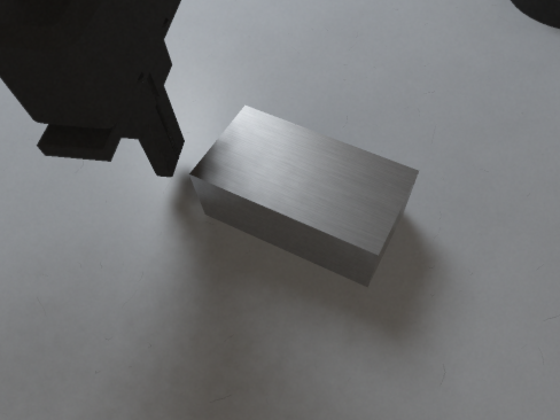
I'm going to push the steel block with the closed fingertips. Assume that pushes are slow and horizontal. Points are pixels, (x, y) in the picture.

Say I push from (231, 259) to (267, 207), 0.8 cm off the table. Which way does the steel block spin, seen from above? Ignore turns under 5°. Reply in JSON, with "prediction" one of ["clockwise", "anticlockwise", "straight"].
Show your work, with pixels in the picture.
In the picture, it goes mostly up.
The center of mass is at (305, 194). Projected to the push's height, it's at (305, 203).
The push's line passes left of the center of mass.
Pushing up, left of the center of mass, turns it clockwise.
Answer: {"prediction": "clockwise"}
